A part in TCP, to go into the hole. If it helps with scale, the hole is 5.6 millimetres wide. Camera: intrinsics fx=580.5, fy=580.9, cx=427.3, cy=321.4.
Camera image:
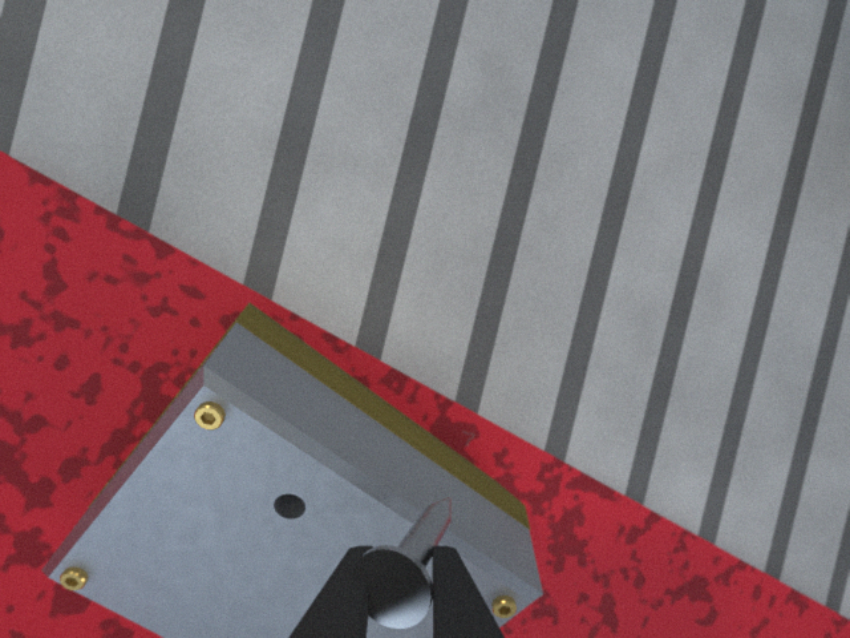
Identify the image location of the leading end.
[448, 499]
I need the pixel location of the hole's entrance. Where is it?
[289, 506]
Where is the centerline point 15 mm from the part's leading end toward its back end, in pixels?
[419, 543]
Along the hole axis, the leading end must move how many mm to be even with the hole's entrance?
1.9 mm
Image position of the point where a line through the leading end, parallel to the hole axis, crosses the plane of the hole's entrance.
[448, 491]
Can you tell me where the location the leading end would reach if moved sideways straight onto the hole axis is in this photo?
[287, 514]
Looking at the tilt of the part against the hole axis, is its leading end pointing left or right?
Right
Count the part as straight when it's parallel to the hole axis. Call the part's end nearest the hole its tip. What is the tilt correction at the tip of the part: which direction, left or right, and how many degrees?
Left, 20.1°
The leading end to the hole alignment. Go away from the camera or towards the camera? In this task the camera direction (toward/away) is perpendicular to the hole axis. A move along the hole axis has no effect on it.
Away
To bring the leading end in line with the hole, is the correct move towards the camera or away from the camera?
Away
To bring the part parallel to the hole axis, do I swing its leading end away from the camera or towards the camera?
Towards
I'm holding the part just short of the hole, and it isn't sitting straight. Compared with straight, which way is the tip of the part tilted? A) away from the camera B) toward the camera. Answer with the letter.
A
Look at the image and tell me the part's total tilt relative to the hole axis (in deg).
23.5
